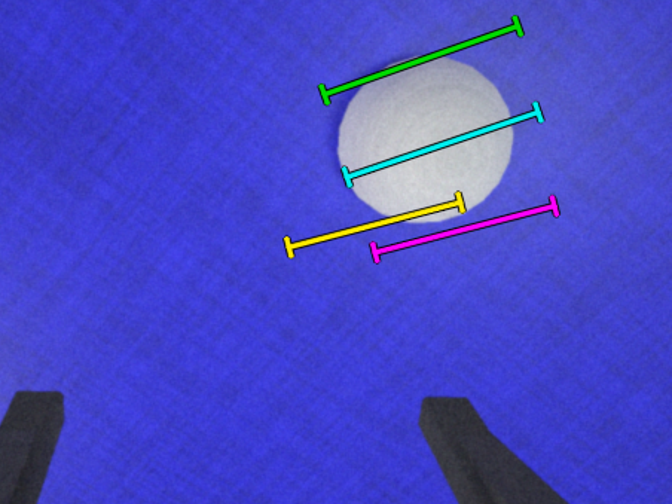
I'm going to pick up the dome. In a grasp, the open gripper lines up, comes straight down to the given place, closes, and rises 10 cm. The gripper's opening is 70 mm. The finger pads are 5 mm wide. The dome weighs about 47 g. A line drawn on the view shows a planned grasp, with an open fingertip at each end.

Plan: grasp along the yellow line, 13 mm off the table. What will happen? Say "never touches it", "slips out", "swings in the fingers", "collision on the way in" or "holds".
collision on the way in
